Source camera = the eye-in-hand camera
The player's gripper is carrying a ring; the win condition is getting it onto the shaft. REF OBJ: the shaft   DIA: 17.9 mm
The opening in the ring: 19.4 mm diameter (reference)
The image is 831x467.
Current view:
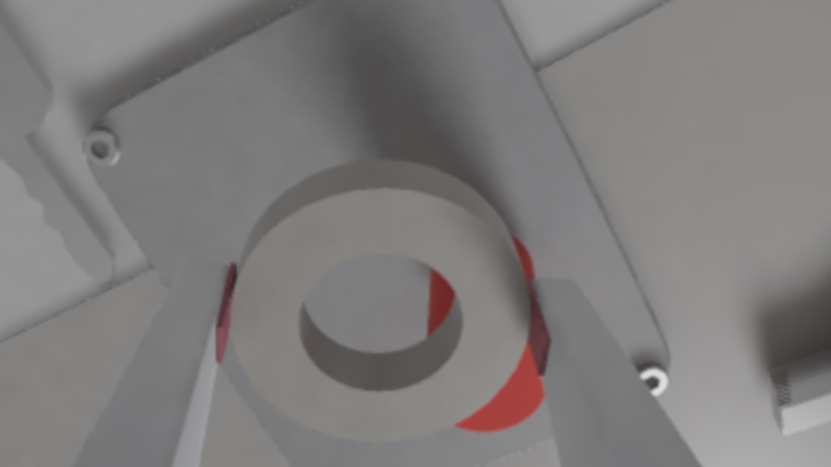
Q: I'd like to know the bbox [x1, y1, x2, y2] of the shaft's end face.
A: [423, 331, 548, 431]

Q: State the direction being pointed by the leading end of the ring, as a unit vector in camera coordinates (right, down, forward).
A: [0.02, -0.30, 0.95]

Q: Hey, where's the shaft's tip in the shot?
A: (486, 383)

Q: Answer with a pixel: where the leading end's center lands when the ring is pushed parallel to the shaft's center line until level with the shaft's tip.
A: (384, 255)

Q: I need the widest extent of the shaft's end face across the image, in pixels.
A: 125 px

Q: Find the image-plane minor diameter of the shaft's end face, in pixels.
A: 100 px

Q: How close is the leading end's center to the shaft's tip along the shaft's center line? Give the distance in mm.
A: 9 mm

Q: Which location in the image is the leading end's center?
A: (379, 288)

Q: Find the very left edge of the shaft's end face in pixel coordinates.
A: (423, 381)

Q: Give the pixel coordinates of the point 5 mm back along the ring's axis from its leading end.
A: (380, 309)

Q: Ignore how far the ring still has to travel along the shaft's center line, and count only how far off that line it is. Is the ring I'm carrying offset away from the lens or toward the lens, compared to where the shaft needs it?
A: It's offset toward the lens.

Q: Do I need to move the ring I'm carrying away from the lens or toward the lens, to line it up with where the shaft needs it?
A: I need to move it away from the lens.
